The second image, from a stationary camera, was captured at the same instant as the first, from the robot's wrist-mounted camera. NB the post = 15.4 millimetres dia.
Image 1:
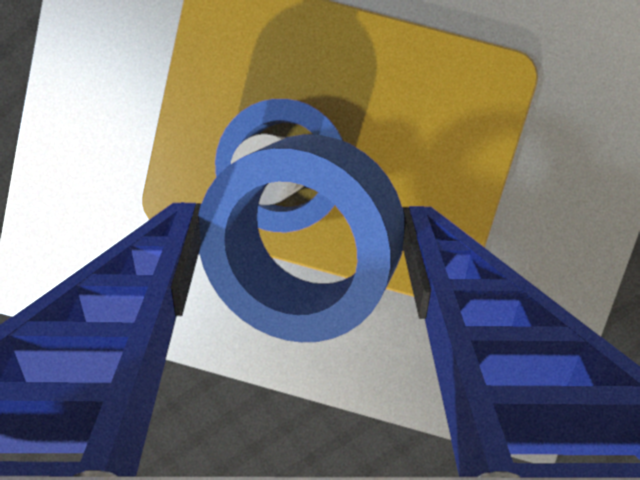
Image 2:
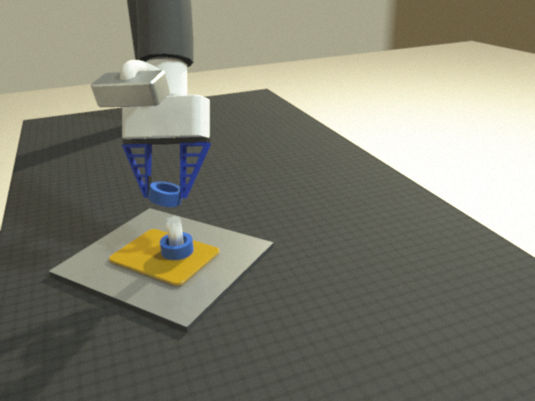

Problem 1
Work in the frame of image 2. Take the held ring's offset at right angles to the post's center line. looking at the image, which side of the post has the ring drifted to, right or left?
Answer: left
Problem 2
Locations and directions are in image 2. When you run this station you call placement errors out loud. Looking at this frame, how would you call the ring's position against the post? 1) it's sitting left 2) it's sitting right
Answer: 1
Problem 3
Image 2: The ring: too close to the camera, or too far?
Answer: Too far
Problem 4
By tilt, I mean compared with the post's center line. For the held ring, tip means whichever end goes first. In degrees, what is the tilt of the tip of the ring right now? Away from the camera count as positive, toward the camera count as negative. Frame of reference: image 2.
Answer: -3°
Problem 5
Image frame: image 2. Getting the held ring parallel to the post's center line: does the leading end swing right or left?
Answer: Right
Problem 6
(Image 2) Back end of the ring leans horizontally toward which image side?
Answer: Right
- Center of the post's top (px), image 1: [264, 169]
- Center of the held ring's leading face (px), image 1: [315, 225]
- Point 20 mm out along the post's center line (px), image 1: [247, 173]
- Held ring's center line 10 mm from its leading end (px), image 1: [297, 242]
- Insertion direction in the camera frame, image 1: [0.07, -0.15, 0.99]
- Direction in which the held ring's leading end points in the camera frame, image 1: [0.31, -0.33, 0.89]
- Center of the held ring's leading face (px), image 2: [164, 200]
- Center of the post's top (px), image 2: [173, 219]
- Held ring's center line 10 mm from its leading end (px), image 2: [166, 191]
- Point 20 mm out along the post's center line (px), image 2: [171, 203]
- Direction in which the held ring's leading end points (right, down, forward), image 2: [-0.25, 0.91, 0.33]
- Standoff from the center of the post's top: 16.8 mm
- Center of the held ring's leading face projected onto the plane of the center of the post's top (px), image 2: [166, 214]
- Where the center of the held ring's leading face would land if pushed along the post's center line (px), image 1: [321, 215]
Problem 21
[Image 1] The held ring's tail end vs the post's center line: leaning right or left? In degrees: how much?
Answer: Left, 14 degrees
